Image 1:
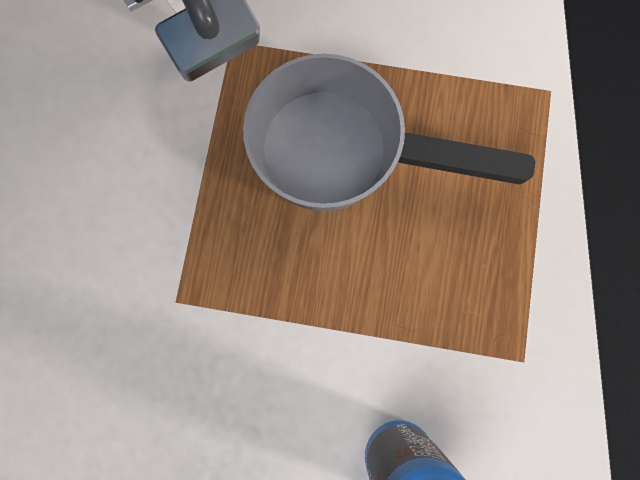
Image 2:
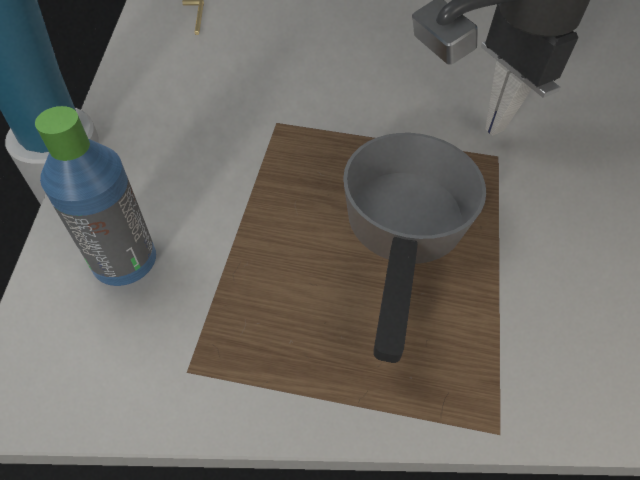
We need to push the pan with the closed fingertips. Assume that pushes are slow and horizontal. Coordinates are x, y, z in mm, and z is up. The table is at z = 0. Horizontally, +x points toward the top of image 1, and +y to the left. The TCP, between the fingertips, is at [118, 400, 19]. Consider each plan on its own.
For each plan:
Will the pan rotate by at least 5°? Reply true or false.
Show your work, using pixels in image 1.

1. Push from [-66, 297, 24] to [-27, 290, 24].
Center of mass: [332, 144]
Path: [315, 232] to [324, 187]
Looking along the push, its line passes 1 mm right of the center of mass.
That leaves almost no lever to turn it.
Answer: false

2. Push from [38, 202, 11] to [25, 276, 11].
Center of mass: [332, 144]
Path: [420, 121] to [339, 135]
Looking along the push, its line passes 10 mm right of the center of mass.
Pushing on the right turns it counterclockwise.
Answer: true

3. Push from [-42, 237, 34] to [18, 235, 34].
Center of mass: [332, 144]
Path: [387, 201] to [388, 133]
Looking along the push, its line passes 48 mm right of the center of mass.
Pushing on the right turns it counterclockwise.
Answer: true

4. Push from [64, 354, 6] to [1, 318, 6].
Center of mass: [332, 144]
Path: [255, 97] to [293, 162]
Looking along the push, its line passes 37 mm right of the center of mass.
Pushing on the right turns it counterclockwise.
Answer: true

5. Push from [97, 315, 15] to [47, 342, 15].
Center of mass: [332, 144]
Path: [297, 59] to [267, 110]
Looking along the push, its line passes 68 mm right of the center of mass.
Pushing on the right turns it counterclockwise.
Answer: true
